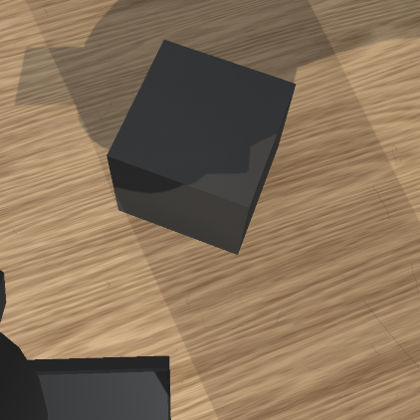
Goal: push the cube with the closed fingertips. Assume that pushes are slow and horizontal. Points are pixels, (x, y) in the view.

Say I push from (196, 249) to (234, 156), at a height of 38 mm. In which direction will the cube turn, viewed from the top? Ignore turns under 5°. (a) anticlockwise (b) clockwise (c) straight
a
